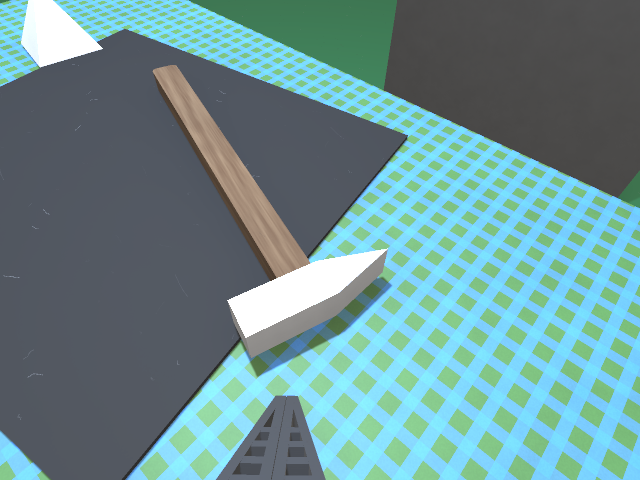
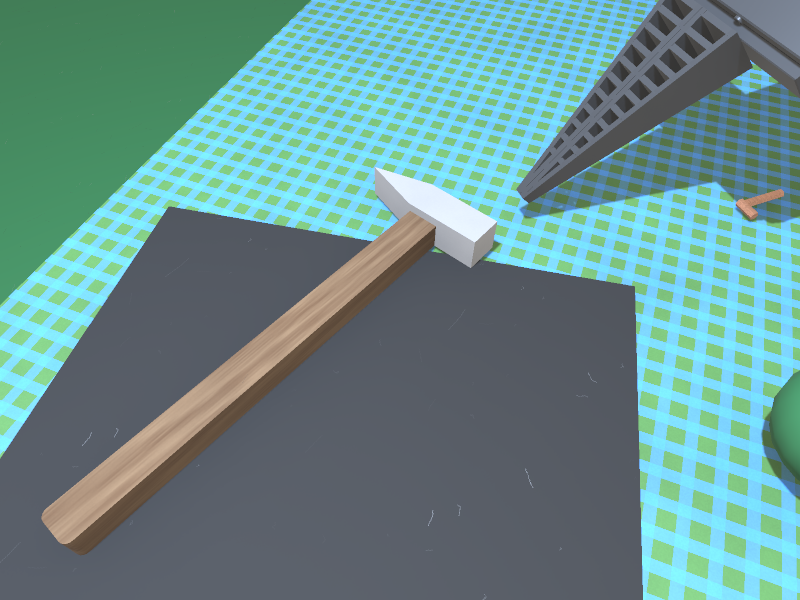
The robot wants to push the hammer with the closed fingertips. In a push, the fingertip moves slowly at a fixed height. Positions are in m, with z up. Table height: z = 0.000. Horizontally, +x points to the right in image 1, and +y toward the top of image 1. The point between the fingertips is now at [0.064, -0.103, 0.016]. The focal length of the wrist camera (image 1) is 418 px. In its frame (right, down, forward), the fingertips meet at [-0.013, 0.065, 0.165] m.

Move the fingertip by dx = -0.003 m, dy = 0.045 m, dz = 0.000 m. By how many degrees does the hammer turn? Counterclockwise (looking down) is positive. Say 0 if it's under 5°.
0

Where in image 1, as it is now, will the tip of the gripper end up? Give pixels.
[285, 305]

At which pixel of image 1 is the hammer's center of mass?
[285, 271]

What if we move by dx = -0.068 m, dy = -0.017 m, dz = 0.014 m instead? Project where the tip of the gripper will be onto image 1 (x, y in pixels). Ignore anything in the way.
[81, 438]

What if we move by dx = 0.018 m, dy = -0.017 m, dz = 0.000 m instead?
[332, 451]
